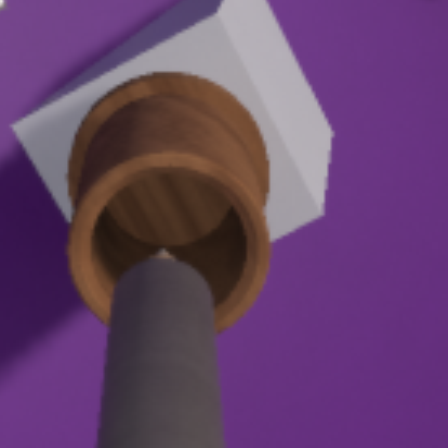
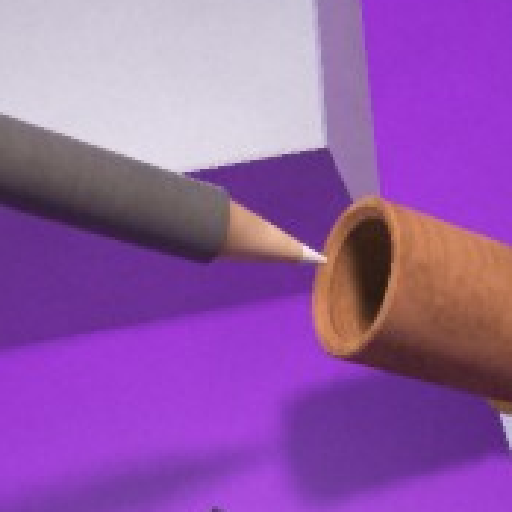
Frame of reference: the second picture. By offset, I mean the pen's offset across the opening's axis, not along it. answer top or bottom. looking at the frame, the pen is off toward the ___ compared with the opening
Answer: top
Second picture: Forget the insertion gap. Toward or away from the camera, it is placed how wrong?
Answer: Too far away from the camera
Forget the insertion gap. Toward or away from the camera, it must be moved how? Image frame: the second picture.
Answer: Toward the camera
